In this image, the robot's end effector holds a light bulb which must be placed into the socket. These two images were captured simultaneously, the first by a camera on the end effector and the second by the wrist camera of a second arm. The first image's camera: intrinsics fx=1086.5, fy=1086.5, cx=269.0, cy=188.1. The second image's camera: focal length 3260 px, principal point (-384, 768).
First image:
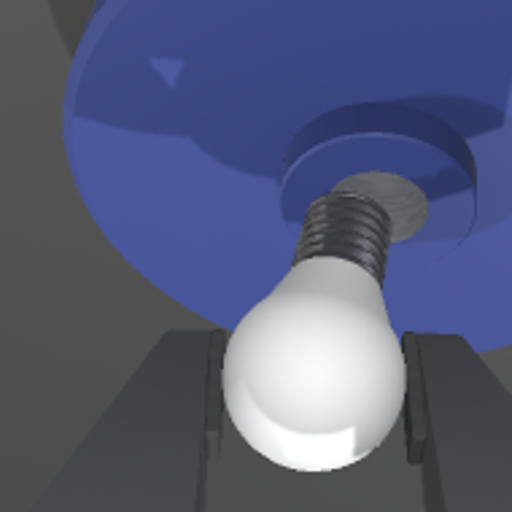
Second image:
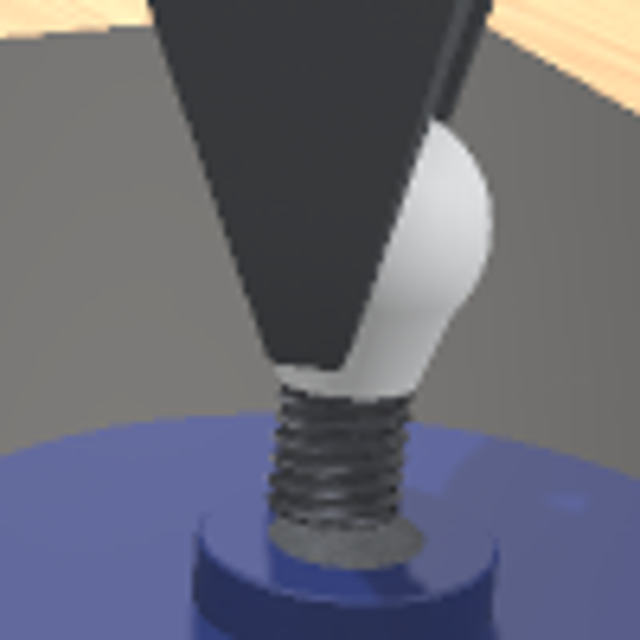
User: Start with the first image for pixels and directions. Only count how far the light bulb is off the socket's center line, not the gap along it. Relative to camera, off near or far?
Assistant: Far
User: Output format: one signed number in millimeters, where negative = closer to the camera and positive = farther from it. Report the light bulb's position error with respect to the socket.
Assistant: 2.0
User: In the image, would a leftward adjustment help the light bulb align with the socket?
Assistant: No
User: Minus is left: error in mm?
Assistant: -3.5 mm
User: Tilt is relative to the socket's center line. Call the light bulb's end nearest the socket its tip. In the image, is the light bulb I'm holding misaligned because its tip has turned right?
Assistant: Yes
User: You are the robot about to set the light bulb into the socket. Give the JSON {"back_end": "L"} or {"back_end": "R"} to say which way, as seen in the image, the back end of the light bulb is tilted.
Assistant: {"back_end": "L"}
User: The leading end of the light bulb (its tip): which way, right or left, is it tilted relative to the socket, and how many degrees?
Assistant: Right, 6°
